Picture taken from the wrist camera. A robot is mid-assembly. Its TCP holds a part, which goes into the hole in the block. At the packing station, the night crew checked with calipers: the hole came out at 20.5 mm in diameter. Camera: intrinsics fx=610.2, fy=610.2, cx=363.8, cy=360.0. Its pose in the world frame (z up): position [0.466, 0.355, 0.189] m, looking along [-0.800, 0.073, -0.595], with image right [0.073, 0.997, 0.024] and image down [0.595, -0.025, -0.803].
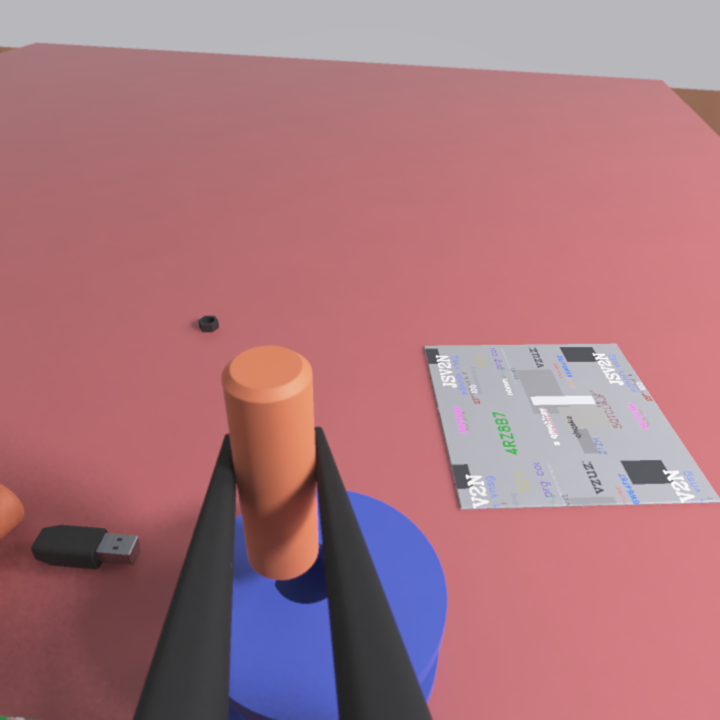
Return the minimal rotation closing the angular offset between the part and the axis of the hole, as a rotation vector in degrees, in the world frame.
[0, 0, 0]
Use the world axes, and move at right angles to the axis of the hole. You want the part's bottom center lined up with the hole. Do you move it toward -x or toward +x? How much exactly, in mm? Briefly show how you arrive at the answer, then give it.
Move to the right ≈ 6.6 mm, along [-0.08, 1.00, 0.00]
Move further from the camera ≈ 0.0 mm, along [-1.00, -0.08, 0.00]
x: 6.6 × -0.08 + 0.0 × -1.0 = -0.5 mm
Answer: -x, 0.5 mm
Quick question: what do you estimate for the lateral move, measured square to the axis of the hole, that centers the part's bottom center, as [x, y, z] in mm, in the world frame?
[-0.6, 6.6, 0.0]
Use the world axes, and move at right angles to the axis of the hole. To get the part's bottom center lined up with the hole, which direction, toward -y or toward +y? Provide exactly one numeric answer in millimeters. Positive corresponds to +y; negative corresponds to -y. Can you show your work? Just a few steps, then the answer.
Move to the right ≈ 6.6 mm, along [-0.08, 1.00, 0.00]
Move further from the camera ≈ 0.0 mm, along [-1.00, -0.08, 0.00]
y: 6.6 × 1.0 + 0.0 × -0.08 = 6.6 mm
Answer: 6.6
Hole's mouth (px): (308, 571)
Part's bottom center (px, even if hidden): (283, 553)
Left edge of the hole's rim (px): (272, 576)
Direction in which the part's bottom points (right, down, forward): [-0.02, 0.80, 0.60]
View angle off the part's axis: 36°
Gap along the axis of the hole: 10.0 mm
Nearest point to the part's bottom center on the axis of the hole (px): (306, 550)
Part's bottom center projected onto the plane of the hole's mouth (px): (285, 574)
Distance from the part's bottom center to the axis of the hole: 6.6 mm
